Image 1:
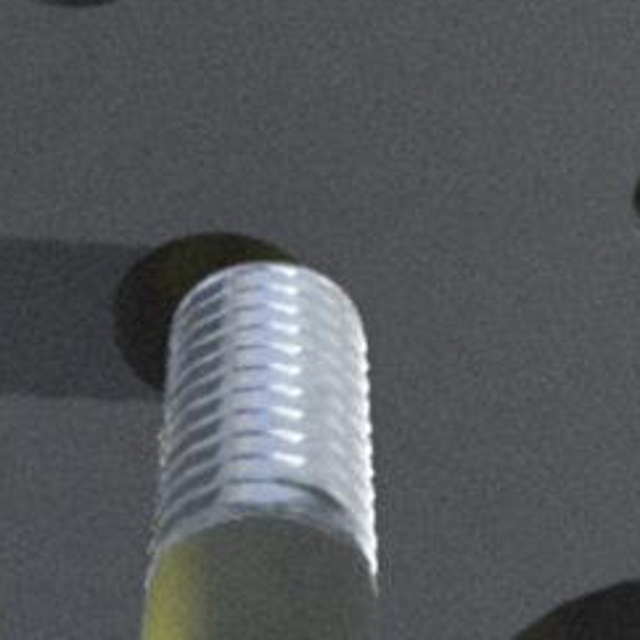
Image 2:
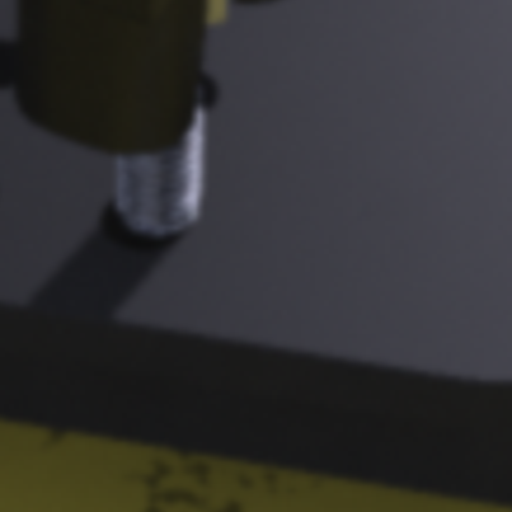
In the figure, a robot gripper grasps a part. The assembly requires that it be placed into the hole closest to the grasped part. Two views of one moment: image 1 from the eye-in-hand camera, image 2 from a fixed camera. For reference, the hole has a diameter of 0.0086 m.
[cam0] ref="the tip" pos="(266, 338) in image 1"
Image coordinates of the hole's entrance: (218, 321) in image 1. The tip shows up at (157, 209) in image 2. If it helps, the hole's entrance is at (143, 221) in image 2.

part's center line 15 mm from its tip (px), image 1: (261, 597)
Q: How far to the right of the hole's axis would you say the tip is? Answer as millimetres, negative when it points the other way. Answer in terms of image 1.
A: +1.9
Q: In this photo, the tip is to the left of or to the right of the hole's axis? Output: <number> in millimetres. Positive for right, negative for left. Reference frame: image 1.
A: +1.9
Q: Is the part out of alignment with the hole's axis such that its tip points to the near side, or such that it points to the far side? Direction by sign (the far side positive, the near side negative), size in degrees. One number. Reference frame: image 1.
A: +3
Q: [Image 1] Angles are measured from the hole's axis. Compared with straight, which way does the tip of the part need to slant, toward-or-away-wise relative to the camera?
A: Toward the camera
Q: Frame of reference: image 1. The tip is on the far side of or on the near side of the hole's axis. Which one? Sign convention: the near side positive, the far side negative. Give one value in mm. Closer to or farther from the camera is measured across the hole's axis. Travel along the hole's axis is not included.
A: -0.6
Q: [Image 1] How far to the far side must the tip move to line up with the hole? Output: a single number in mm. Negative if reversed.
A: -0.6
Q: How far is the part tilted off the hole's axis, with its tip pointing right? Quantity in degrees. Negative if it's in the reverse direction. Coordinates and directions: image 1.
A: +1
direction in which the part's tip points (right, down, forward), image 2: [0.02, 0.70, 0.71]
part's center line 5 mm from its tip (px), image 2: (158, 169)
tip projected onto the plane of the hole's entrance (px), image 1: (266, 333)
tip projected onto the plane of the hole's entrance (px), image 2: (157, 211)
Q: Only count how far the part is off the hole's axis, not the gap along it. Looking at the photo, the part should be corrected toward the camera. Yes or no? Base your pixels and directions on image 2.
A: Yes
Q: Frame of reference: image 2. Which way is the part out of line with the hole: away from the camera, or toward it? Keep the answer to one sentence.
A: It is out of line away from the camera.
